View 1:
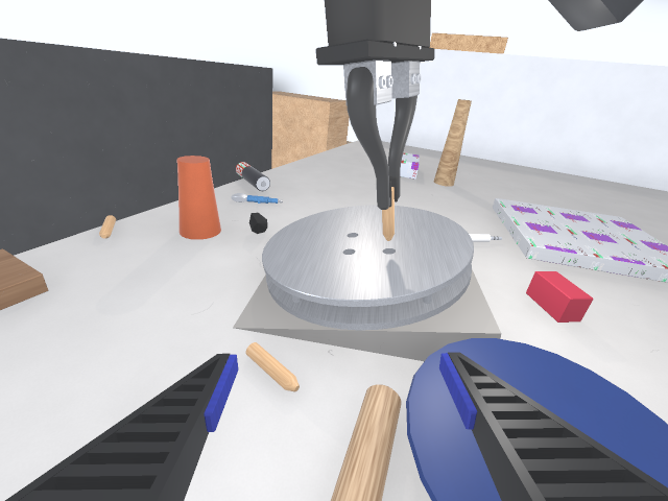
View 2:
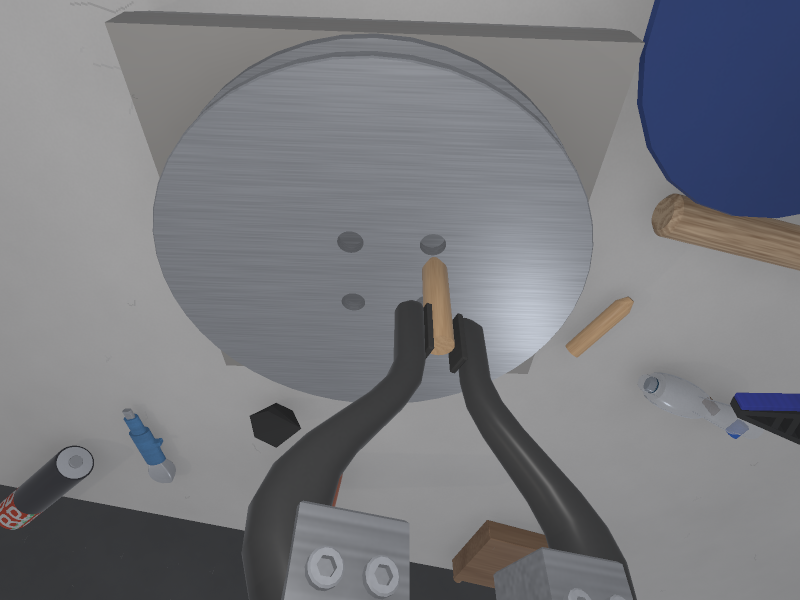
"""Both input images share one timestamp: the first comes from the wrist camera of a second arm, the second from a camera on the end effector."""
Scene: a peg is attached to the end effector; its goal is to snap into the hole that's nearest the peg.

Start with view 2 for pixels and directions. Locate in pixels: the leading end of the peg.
(434, 260)

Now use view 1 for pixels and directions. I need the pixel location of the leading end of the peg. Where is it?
(388, 239)

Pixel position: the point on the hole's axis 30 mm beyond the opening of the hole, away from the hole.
(388, 205)

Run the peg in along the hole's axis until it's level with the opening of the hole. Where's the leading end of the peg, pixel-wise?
(389, 251)

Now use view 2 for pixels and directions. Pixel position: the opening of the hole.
(432, 244)

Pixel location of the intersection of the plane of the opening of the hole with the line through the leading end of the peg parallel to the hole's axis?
(432, 244)

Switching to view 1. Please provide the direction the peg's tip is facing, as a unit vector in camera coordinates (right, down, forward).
[0.09, 0.90, 0.43]

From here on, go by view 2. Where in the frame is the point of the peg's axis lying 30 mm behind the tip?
(439, 337)

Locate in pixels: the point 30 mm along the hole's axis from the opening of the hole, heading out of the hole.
(437, 314)

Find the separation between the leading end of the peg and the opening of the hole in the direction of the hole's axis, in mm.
8 mm

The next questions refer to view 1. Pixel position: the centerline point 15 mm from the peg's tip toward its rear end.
(388, 217)

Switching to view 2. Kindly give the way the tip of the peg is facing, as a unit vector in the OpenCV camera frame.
[0.01, -0.69, 0.73]

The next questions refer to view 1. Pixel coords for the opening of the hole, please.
(389, 251)

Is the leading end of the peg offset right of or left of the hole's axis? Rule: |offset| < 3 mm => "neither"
neither

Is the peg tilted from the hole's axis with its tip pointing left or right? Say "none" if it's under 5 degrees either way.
none
